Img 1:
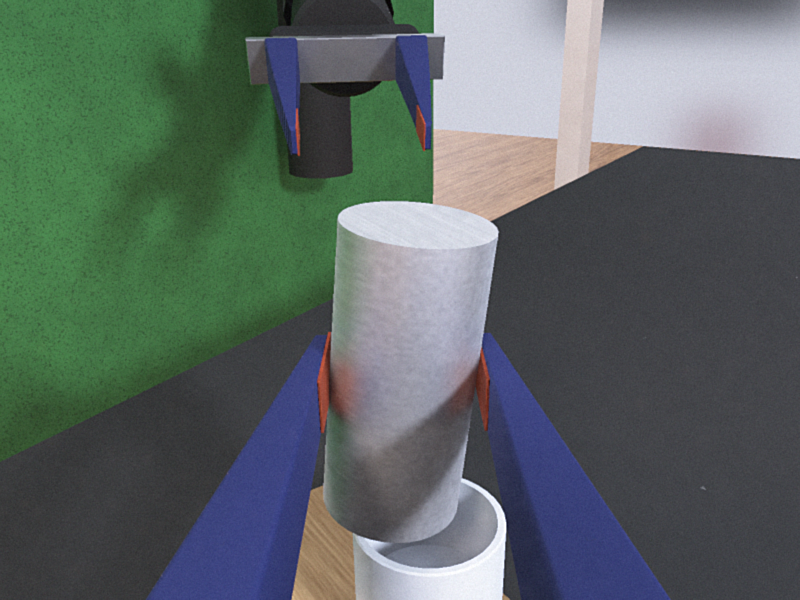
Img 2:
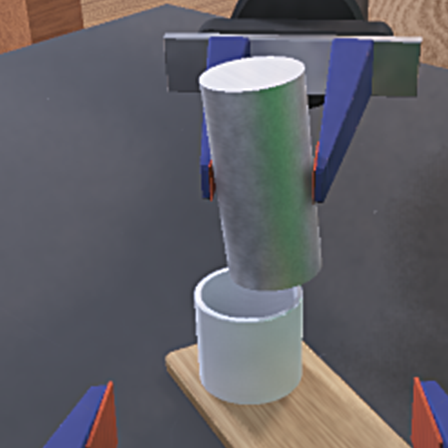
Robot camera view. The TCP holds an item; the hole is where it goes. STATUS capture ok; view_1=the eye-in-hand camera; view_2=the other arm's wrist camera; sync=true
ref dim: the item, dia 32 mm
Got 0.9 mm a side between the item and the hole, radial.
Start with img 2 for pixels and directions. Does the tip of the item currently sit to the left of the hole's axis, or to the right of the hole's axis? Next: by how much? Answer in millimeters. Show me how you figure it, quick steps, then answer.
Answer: Lower end at (275, 267), hole at (248, 292)
Gap along the axis ≈ 8.9 mm
Pushed straight in, it lands at (275, 289)
Its miss has a component of 26.9 px to the right
Scale that way ≈ 2.87 px/mm
Offset = 26.9 / 2.87 = 9.4 mm
Final answer: Right, 9.4 mm
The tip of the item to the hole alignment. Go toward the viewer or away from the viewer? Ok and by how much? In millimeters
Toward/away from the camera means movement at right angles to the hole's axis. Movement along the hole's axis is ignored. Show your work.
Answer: Img 2: lower end at (275, 267), hole at (248, 292)
Img 1: lower end at (390, 495), hole at (428, 518)
Let g be the gap along the axis, d the offset away from img 2's camera, and s the offset to the right in img 2
s ≈ 9.4 mm
In img 2 it looks 8.2 mm out along the axis: 0.85 g + 0.53 d - 0.01 s = 8.2
In img 1 it looks 5.1 mm out along the axis: 0.77 g - 0.63 d - 0.1 s = 5.1
Solving: g = 8.9 mm, d = 1.3 mm
Final answer: Toward, 1.3 mm
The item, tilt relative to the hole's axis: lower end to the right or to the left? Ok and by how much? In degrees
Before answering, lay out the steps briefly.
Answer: Lower end at (275, 267)
50 mm back along its center line: (258, 127)
If it were straight, that would be at (274, 128)
The difference has a component of 15.9 px to the left
At about 3.2 px/mm, that's 15.9 / 3.2 = 5.0 mm
Its upper end leans asin(5.0 / 50) = 6° that way, so its lower end points to the right
Final answer: Right, 6°
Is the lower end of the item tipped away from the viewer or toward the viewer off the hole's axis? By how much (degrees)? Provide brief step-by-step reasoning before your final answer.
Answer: If it were straight, the item would be seen about 60° from end-on
It's seen about 61° from end-on
Its upper end leans 61 - 60 = 1° away from the viewer, so its lower end points toward the viewer
Final answer: Toward, 1°
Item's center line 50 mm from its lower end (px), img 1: (410, 302)
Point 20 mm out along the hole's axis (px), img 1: (428, 449)
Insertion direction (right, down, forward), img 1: [0.02, 0.92, 0.38]
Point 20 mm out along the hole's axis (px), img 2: (247, 241)
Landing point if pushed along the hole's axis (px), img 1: (391, 525)
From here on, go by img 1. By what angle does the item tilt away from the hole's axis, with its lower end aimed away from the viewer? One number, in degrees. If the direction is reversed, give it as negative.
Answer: 1
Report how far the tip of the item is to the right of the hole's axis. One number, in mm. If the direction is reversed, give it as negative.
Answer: -9.1
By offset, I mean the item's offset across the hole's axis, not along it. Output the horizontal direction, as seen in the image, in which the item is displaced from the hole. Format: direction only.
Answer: left
